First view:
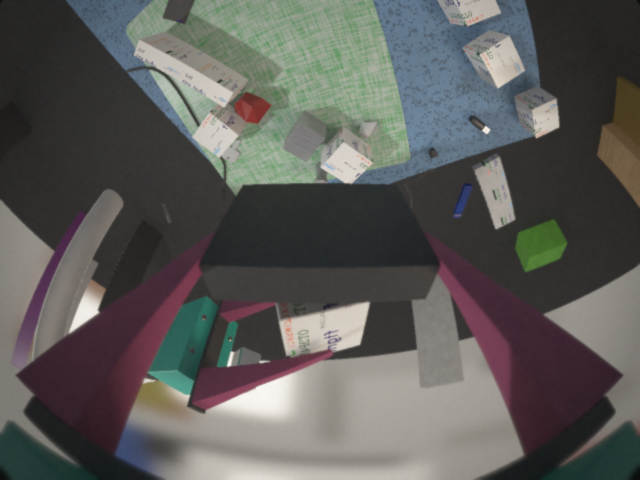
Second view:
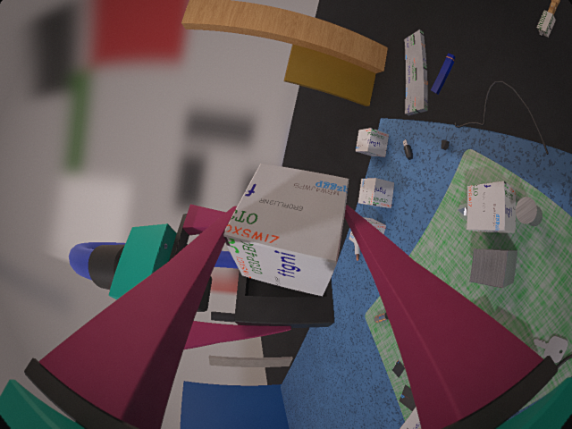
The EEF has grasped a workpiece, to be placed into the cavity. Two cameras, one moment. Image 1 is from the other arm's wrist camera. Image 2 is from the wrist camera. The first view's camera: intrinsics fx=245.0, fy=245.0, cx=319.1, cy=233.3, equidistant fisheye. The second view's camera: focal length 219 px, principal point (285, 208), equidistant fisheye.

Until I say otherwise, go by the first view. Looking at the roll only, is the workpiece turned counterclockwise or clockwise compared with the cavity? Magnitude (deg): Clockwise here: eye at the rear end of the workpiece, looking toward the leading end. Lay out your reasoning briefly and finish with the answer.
Across its leading end, its midline runs from (273, 286) to (352, 272)
Matched to the cavity, that would run from (273, 279) to (355, 279)
So it's rolled about 15° clockwise
Final answer: clockwise, 15 deg

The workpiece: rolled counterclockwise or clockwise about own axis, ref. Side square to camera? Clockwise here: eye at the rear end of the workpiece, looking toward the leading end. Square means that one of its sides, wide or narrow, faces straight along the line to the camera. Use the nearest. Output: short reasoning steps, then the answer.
Across its leading end, its midline runs from (273, 286) to (352, 272)
Square to the camera, that would run from (273, 280) to (354, 278)
So it's rolled about 14° clockwise
Final answer: clockwise

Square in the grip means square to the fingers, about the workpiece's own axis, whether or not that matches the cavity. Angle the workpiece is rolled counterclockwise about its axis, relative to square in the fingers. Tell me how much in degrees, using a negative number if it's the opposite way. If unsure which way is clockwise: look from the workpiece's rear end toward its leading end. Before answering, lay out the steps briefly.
Across its leading end, its midline runs from (273, 286) to (352, 272)
Square in the fingers, that would run from (273, 279) to (355, 279)
So it's rolled about 15° clockwise
Final answer: -15

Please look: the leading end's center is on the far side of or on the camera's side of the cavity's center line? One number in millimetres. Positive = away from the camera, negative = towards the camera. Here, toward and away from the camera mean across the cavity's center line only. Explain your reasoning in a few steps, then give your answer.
The first view: leading end at (314, 279), cavity at (325, 248)
The second view: leading end at (292, 251), cavity at (286, 260)
Let g be the gap along the axis, d the offset away from the first view's camera, and s the offset to the right in the first view
s ≈ -5.5 mm
In the first view it looks 17.3 mm out along the axis: 0.76 g - 0.64 d - 0.02 s = 17.3
In the second view it looks 3.0 mm across the axis (right is positive): 1.0 d - 0.06 s = 3.0
Solving: g = 24.9 mm, d = 2.7 mm
Final answer: 2.7

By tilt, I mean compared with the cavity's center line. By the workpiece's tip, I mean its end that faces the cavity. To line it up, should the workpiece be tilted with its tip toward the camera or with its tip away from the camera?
Tilt it 3° with its tip toward the camera.

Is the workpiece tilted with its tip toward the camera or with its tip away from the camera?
It's tilted 3° with its tip away from the camera.

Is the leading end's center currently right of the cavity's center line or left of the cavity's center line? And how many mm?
left, 5.5 mm
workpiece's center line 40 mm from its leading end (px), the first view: (315, 321)
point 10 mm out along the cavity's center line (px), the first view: (324, 263)
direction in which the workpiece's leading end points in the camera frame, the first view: [0.00, -0.83, -0.55]
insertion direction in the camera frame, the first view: [0.00, -0.80, -0.60]
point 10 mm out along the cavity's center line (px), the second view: (286, 254)
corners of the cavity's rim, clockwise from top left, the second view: (251, 227), (321, 229), (326, 296), (244, 295)
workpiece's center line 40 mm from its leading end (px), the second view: (292, 210)
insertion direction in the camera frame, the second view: [-0.03, 0.63, 0.78]
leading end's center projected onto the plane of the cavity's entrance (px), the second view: (290, 267)
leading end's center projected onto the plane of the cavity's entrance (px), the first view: (313, 245)
